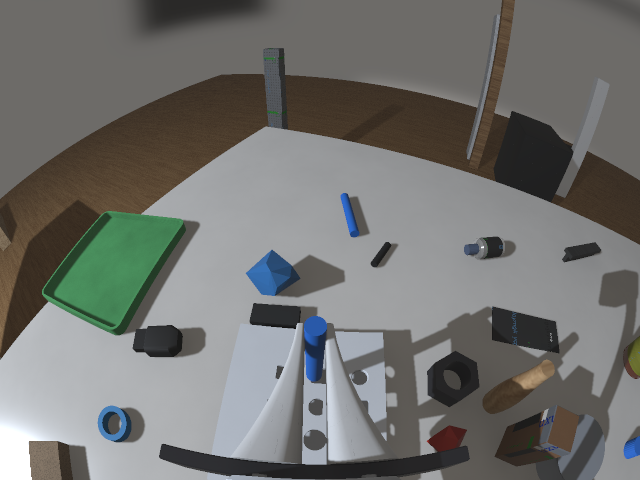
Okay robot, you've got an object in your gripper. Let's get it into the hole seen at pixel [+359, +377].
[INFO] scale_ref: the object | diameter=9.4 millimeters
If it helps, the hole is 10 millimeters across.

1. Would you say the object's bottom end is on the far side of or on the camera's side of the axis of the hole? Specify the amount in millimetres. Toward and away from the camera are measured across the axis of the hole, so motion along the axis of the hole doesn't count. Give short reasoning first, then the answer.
Bottom at x=314, y=374, hole at x=359, y=377
Gap along the axis ≈ 8.1 mm
Pushed straight in, it lands at x=314, y=378
Its miss has a component of 9.3 px towards the camera
Scale that way ≈ 1.48 px/mm
Offset = 9.3 / 1.48 = 6.3 mm
Answer: camera's side, 6.3 mm
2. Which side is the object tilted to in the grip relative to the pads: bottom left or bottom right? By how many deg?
left, 1°
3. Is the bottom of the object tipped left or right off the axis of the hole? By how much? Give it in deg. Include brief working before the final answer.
Bottom at x=314, y=374
50 mm back along its center line: x=315, y=339
If it were straight, that would be at x=313, y=339
The difference has a component of 2.1 px right
At about 2.25 px/mm, that's 2.1 / 2.25 = 0.9 mm
Its upper end leans asin(0.9 / 50) = 1° that way, so its bottom points left
Answer: left, 1°
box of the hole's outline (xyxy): [352, 369, 367, 384]
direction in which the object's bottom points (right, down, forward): [-0.01, 0.73, 0.68]
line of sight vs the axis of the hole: 19°
